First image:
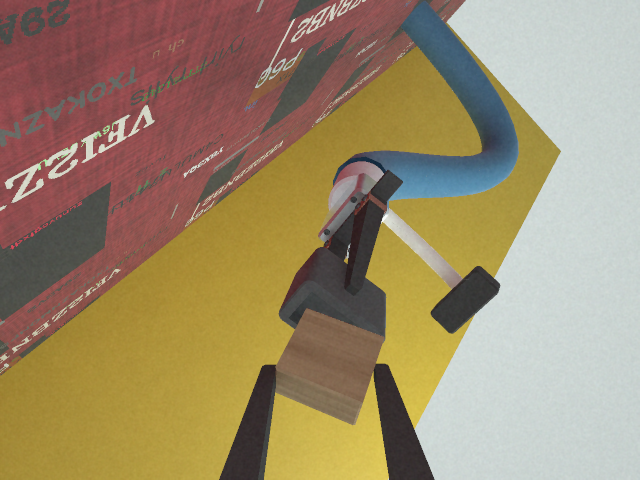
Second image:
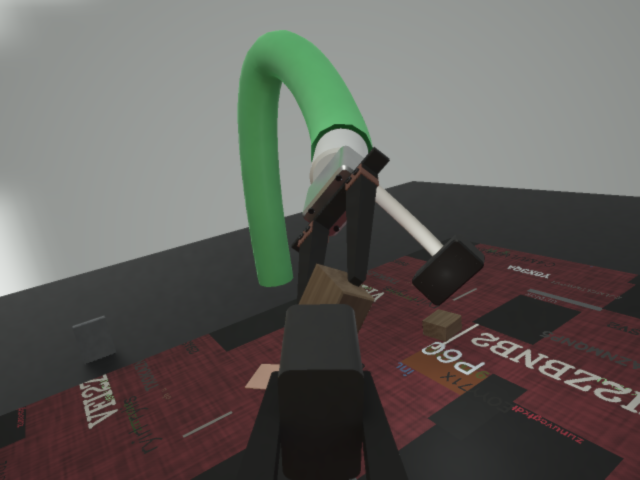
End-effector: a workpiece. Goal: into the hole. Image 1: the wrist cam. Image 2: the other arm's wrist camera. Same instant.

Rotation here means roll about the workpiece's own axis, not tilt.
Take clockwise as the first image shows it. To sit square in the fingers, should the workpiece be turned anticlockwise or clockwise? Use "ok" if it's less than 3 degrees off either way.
Anticlockwise
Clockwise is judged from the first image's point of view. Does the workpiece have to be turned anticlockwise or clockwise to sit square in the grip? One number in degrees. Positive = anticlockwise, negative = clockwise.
7
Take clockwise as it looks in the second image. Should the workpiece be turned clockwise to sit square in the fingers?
Yes
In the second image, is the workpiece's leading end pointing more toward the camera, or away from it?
Toward
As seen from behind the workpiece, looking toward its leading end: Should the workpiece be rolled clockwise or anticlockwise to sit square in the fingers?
Anticlockwise
